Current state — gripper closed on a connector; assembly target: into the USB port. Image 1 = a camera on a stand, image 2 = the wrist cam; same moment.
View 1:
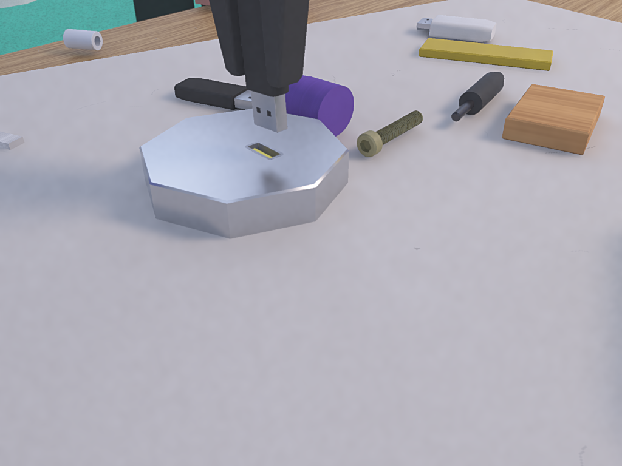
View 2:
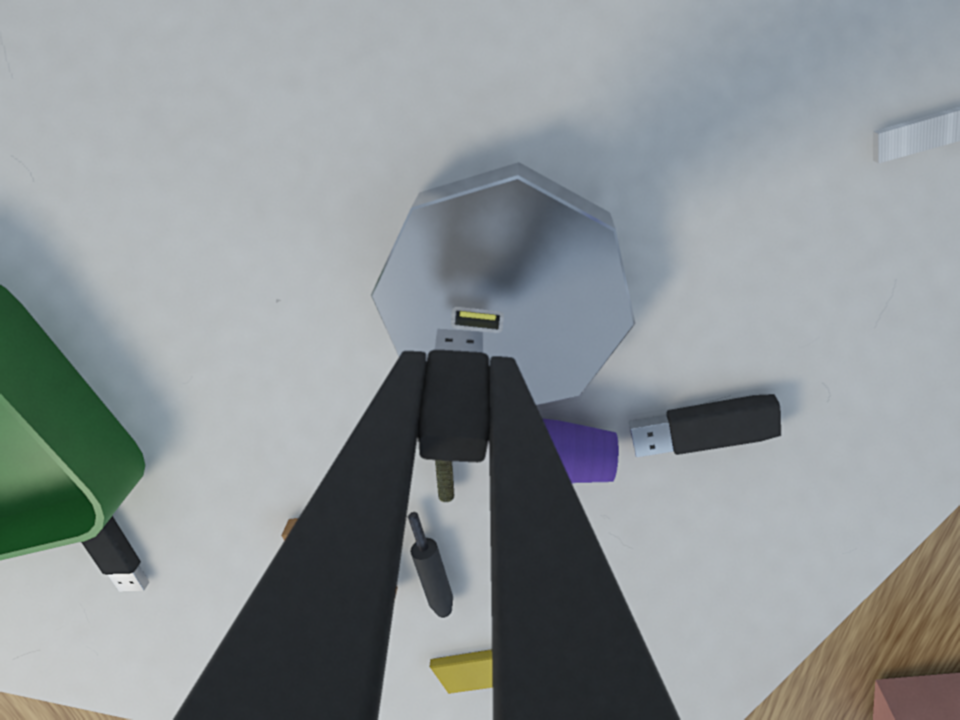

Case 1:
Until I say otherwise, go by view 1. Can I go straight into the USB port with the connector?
No. Tilt the connector's rear end 2° right and 3° closer to the camera, pivoting on its leading end. Shift the connector 3 mm left and 3 mm farther from the camera. Then slide it straight in.
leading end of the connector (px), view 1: (270, 126)
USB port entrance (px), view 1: (264, 150)
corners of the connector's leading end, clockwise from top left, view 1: (253, 124), (264, 120), (288, 129), (277, 133)
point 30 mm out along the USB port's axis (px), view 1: (259, 62)
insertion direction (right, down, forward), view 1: [0.00, 0.83, 0.55]
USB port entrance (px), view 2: (477, 320)
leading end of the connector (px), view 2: (459, 337)
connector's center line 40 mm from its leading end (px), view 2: (453, 436)
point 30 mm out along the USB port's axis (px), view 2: (467, 381)
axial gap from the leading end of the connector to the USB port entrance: 10 mm
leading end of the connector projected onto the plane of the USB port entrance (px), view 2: (463, 319)
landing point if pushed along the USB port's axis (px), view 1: (271, 153)
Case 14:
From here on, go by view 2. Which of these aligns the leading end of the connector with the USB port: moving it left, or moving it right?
right
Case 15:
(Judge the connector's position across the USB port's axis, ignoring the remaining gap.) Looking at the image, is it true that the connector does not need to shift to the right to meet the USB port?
No
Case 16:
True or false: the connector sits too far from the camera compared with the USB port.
True
